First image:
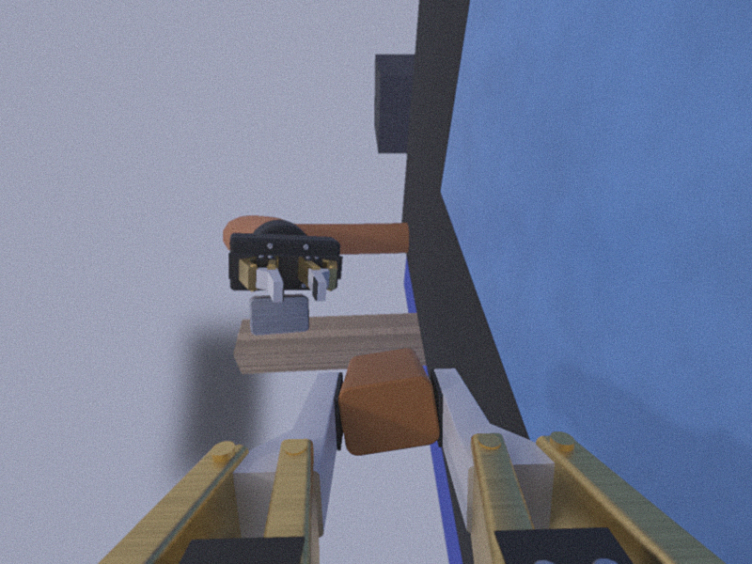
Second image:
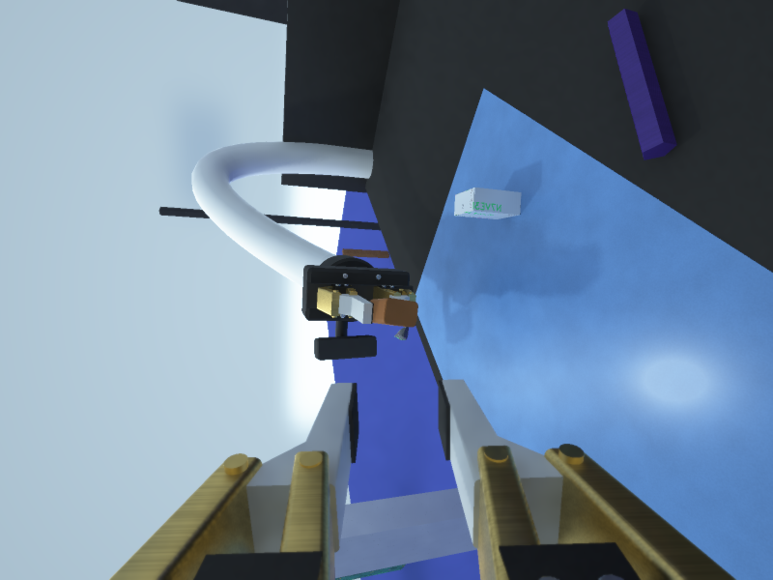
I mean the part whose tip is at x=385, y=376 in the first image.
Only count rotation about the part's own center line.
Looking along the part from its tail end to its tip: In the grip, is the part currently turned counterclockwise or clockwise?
Counterclockwise

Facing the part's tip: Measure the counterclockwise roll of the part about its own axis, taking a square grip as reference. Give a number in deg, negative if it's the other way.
-7
